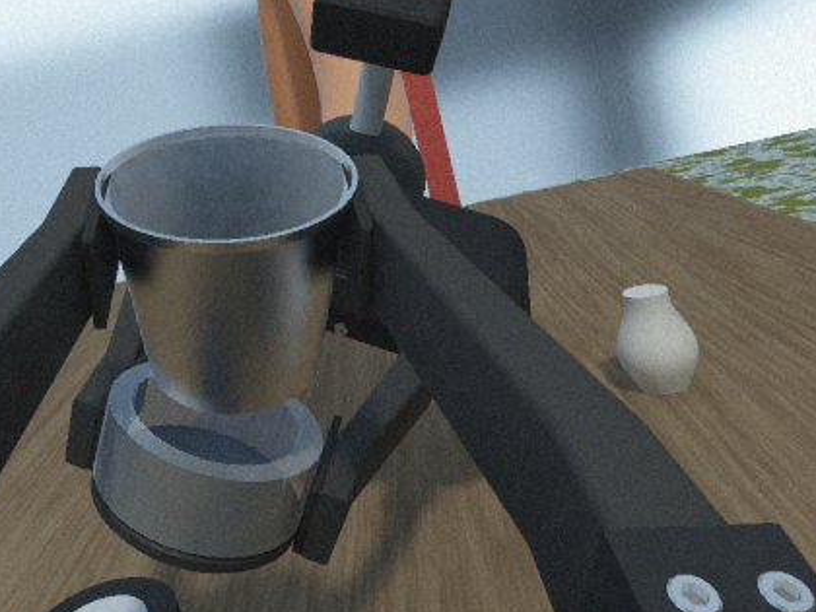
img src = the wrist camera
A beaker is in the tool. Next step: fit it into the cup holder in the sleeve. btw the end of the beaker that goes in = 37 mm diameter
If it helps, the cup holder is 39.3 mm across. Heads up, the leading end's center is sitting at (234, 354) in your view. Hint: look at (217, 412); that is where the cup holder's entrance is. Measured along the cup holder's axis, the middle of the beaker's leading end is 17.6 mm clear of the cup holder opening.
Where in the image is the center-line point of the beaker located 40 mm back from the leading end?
(226, 191)
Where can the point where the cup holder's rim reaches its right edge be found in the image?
(300, 435)
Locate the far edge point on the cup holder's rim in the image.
(227, 374)
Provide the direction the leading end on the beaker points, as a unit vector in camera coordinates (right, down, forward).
[0.04, 0.88, 0.47]
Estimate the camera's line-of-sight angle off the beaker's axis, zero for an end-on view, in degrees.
51 degrees
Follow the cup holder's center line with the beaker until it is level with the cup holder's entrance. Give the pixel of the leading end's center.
(216, 424)
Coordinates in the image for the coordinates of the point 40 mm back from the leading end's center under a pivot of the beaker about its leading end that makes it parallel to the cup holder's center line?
(279, 179)
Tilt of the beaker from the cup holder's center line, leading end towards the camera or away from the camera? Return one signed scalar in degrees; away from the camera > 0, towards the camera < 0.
15
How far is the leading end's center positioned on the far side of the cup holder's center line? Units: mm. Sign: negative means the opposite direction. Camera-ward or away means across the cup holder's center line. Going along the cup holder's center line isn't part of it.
-5.0
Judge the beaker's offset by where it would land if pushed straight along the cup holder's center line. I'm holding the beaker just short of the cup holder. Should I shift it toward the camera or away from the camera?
I should shift it away from the camera.
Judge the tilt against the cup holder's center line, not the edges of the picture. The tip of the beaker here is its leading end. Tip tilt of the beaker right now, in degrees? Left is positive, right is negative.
-14°
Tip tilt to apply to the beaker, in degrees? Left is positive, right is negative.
+14°
